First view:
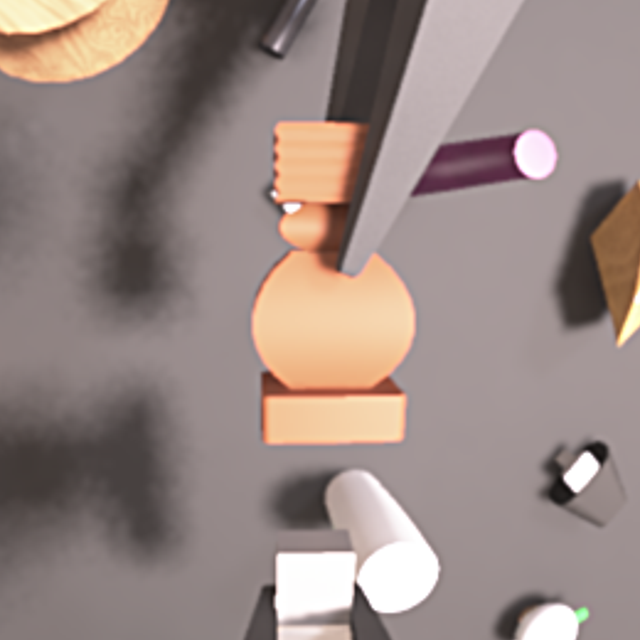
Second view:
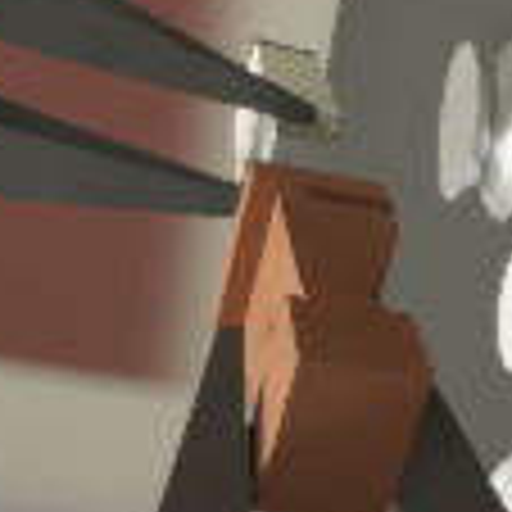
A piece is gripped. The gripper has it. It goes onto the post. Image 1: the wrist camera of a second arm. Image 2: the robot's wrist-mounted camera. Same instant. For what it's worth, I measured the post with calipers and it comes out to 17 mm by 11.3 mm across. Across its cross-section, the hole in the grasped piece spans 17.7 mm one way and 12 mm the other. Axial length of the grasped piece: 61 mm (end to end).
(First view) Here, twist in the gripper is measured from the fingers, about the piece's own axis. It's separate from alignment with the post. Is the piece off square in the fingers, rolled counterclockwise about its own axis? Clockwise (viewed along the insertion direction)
no
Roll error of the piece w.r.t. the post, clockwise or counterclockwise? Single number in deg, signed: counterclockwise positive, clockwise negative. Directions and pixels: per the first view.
2
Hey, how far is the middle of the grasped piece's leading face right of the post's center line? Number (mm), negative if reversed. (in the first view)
2.0
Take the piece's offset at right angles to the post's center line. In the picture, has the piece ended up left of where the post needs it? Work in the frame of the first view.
No
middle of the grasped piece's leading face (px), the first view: [327, 425]
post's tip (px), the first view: [314, 541]
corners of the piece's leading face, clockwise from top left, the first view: [260, 410], [381, 408], [404, 441], [261, 444]
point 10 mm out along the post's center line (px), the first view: [315, 503]
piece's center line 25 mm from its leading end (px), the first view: [329, 307]
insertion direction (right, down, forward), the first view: [0.00, 0.98, 0.20]
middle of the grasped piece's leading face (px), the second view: [298, 250]
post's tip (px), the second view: [294, 185]
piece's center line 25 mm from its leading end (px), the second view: [312, 315]
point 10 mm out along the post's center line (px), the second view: [297, 202]
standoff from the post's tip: 28.8 mm
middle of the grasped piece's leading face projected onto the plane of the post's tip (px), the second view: [289, 194]
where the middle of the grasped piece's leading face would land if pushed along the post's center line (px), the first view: [323, 542]
